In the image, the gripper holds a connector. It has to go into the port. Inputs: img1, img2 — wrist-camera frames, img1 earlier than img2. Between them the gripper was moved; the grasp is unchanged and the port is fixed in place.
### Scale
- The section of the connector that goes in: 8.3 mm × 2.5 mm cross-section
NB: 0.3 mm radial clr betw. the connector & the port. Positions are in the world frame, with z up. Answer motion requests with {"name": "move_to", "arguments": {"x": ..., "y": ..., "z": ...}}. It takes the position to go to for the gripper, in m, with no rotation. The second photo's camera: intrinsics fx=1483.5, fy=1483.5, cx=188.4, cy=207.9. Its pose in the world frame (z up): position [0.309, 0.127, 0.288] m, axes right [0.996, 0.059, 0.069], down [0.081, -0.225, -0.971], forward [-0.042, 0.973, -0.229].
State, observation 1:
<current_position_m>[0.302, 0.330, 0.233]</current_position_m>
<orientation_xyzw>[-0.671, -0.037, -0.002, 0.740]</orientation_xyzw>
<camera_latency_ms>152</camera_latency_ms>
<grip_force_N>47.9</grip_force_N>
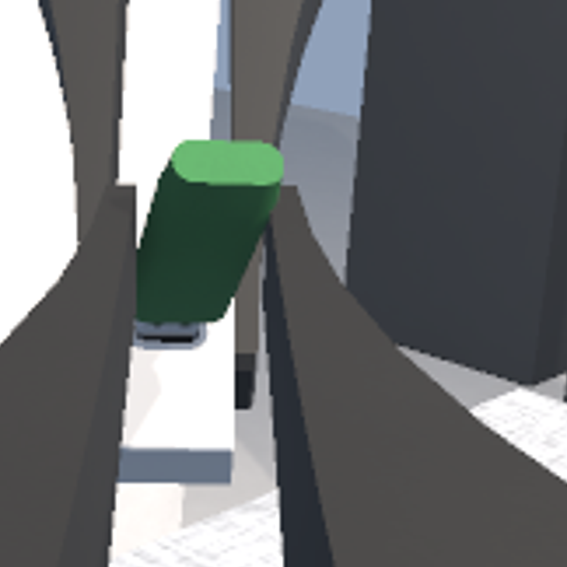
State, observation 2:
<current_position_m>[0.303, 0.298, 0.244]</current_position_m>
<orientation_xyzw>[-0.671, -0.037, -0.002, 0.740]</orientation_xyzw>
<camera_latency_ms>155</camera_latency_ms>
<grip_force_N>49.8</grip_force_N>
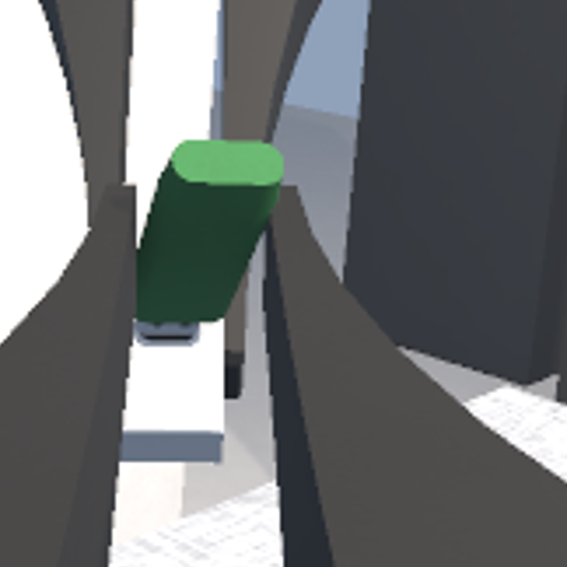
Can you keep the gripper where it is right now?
{"name": "move_to", "arguments": {"x": 0.303, "y": 0.298, "z": 0.244}}
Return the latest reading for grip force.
49.8 N
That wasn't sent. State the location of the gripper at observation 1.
[0.302, 0.330, 0.233]
